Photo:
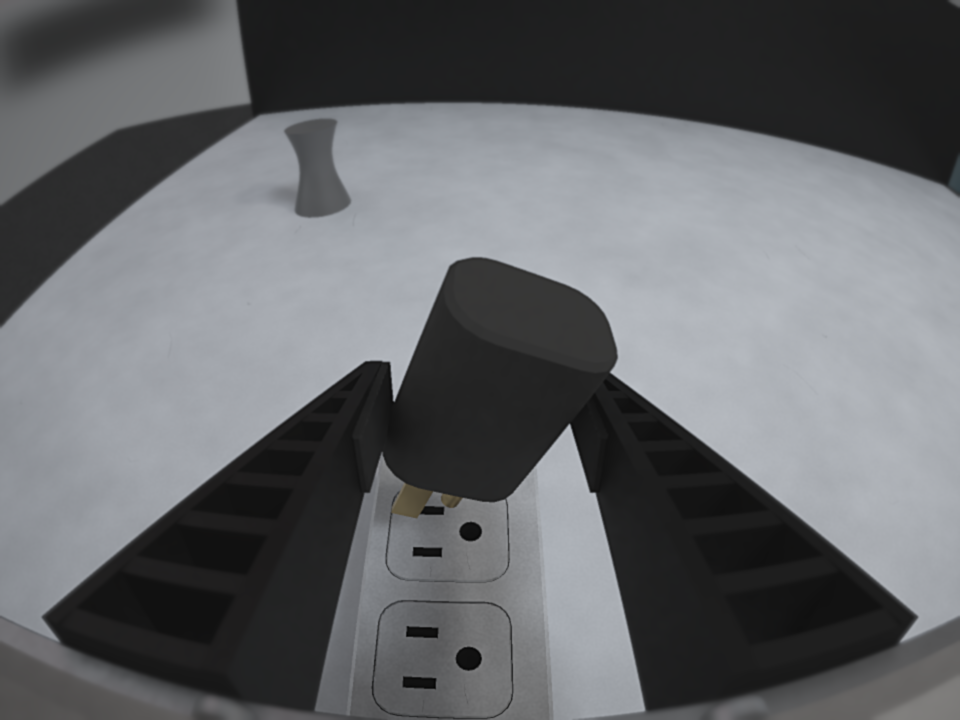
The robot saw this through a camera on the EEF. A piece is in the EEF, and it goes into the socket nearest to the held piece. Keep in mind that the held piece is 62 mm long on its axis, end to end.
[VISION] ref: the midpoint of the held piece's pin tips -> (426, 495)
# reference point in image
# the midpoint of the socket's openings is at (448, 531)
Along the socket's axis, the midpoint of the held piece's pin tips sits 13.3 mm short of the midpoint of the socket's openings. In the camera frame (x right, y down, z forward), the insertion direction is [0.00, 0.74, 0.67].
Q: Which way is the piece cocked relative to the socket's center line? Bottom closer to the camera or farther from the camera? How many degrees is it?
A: 5° farther

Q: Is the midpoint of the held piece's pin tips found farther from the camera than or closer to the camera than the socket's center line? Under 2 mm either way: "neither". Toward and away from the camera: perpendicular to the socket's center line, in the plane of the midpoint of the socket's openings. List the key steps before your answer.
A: Bottom at (426, 495), socket at (448, 531)
Gap along the axis ≈ 13.3 mm
Pushed straight in, it lands at (430, 522)
Its miss has a component of 11.0 px farther from the camera
Scale that way ≈ 3.25 px/mm
Offset = 11.0 / 3.25 = 3.4 mm
So: Farther

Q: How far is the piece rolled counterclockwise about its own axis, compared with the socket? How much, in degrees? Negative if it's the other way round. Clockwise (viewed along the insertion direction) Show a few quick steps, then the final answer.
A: Across its bottom, its midline runs from (394, 488) to (458, 502)
Matched to the socket, that would run from (394, 488) to (458, 502)
So it's rolled about 0°
So: 0

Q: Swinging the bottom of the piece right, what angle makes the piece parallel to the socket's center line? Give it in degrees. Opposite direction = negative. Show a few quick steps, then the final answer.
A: Bottom at (426, 495)
50 mm back along its center line: (509, 355)
If it were straight, that would be at (404, 337)
The difference has a component of 102.6 px right
At about 5.76 px/mm, that's 102.6 / 5.76 = 17.8 mm
Its top leans asin(17.8 / 50) = 21° that way, so its bottom points left
So: 21

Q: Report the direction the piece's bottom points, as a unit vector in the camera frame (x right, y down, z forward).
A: [-0.36, 0.68, 0.64]

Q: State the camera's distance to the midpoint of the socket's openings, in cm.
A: 13.4 cm
